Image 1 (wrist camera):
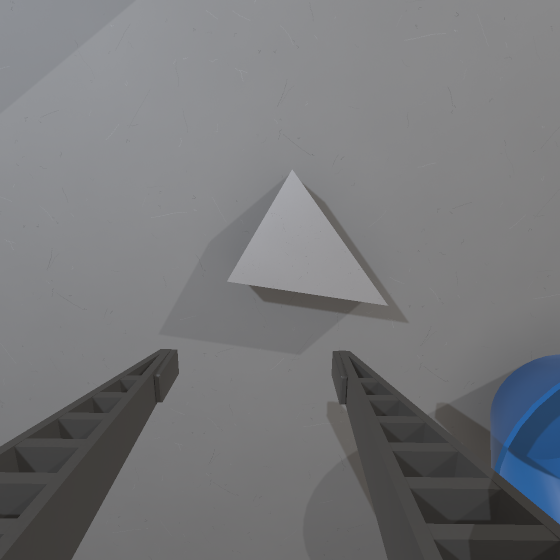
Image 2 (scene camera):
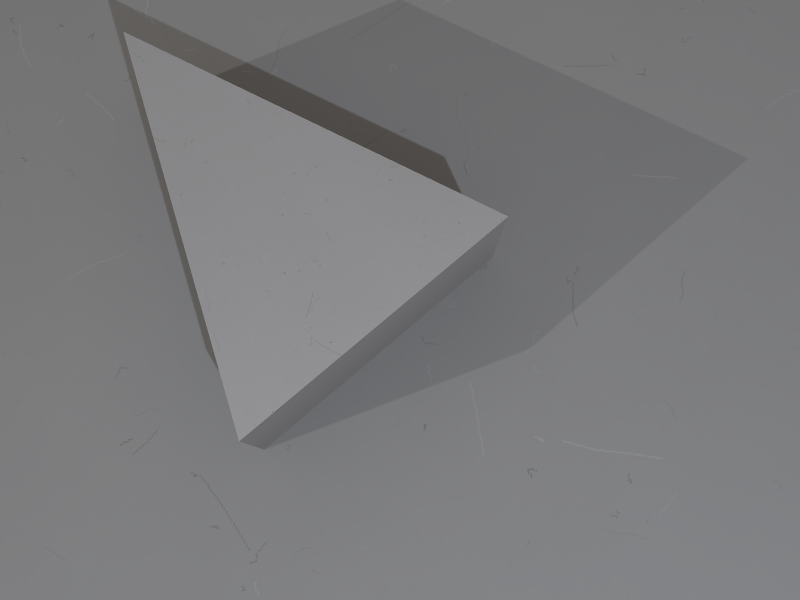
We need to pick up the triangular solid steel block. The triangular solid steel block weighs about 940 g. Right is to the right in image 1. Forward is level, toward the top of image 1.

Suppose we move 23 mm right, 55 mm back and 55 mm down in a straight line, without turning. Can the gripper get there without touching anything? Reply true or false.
true
